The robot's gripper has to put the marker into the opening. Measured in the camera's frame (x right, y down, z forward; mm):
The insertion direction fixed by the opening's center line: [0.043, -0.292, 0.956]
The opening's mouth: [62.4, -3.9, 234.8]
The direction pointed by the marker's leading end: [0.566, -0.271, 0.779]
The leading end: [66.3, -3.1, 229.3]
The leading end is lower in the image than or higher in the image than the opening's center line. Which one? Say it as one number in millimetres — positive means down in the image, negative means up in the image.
-1
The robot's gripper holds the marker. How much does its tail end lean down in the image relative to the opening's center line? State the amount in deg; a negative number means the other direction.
2
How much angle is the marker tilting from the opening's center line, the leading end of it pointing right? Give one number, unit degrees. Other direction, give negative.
32
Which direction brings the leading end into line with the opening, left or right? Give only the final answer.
left
